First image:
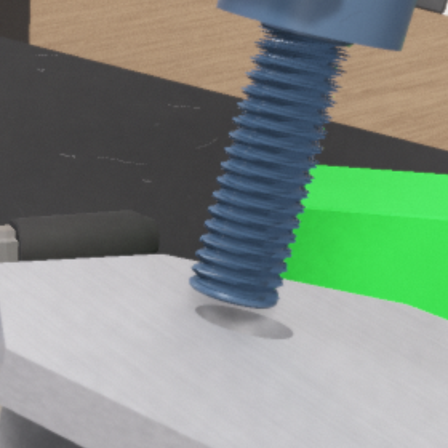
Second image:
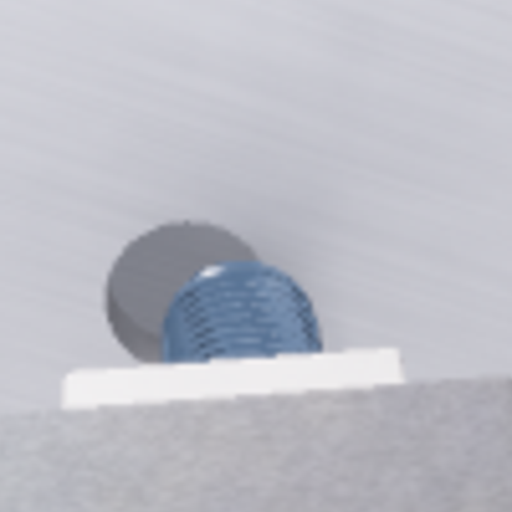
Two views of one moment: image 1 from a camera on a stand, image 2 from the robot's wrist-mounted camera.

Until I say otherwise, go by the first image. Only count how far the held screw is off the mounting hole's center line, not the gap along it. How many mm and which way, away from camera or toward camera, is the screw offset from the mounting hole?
3.5 mm away from the camera.
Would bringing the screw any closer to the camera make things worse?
No
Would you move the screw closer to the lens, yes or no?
Yes
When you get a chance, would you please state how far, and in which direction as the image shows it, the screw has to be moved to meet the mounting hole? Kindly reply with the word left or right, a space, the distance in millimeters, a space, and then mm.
right 2.4 mm
